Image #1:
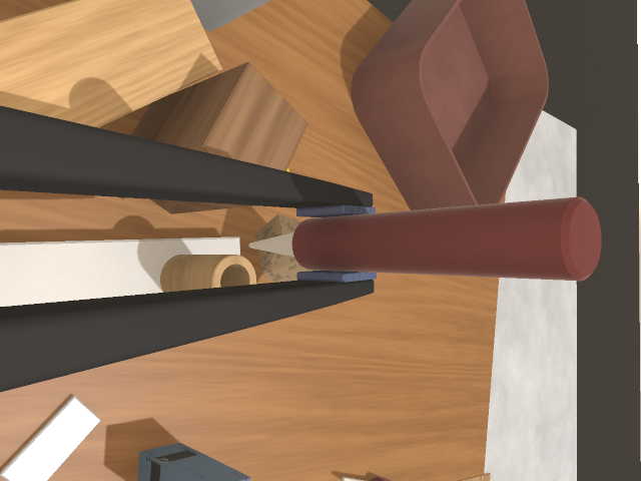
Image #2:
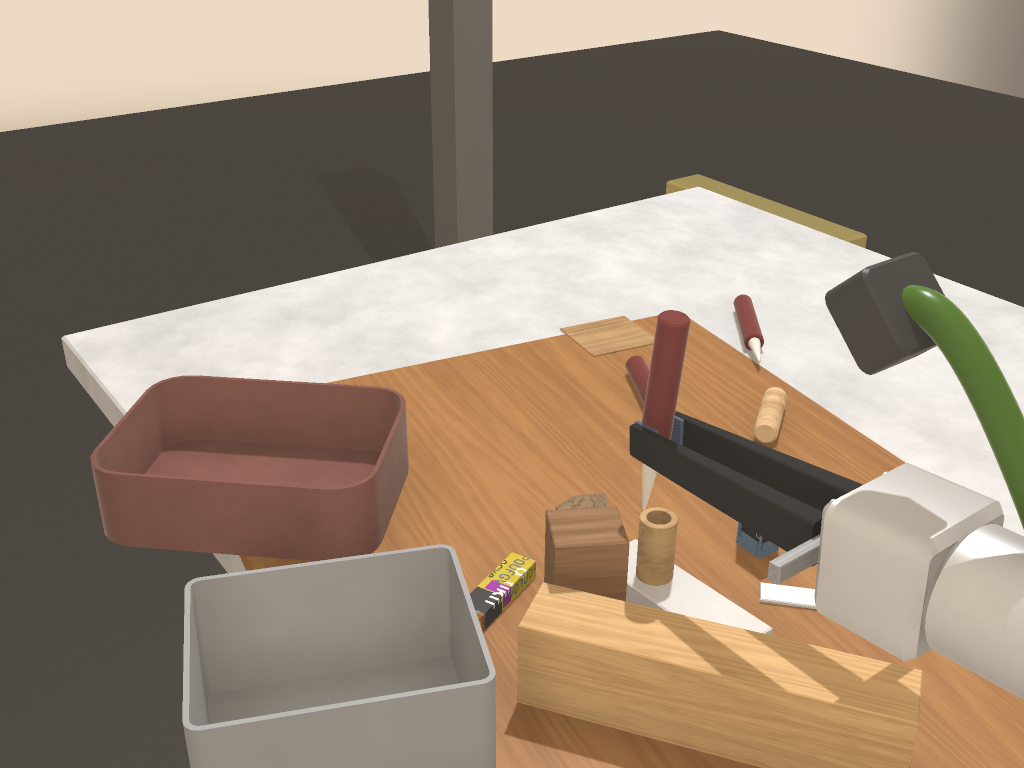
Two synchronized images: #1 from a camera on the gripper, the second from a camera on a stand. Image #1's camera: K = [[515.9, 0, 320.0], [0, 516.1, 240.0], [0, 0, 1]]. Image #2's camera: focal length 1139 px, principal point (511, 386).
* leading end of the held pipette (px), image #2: (643, 509)
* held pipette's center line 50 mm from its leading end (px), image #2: (656, 428)
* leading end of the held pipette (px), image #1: (251, 245)

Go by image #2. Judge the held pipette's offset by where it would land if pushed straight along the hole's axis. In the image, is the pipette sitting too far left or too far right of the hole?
Left

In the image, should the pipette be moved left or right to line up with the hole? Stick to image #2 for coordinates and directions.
Right
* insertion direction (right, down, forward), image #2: [0.00, 0.89, 0.46]
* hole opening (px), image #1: (235, 282)

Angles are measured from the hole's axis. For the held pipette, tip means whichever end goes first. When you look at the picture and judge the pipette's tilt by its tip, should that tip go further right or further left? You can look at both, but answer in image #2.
The tip should go further right.

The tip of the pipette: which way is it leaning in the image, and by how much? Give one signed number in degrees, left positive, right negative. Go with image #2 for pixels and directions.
4°
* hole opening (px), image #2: (658, 517)
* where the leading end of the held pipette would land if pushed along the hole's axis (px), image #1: (231, 245)

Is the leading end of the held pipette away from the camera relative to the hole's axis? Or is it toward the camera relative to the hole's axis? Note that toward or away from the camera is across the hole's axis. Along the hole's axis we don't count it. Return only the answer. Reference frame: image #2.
toward

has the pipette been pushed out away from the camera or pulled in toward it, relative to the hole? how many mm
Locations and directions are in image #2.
pulled in toward the camera, 10.6 mm
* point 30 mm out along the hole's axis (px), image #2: (662, 468)
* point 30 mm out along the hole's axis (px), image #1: (291, 285)
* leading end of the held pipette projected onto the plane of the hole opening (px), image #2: (642, 527)
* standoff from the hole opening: 11.4 mm
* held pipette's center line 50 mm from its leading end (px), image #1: (350, 243)
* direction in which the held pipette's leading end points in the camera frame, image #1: [-0.64, 0.02, 0.77]

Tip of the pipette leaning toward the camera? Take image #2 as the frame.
No

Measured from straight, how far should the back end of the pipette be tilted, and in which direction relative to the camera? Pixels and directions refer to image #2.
4°, away from the camera
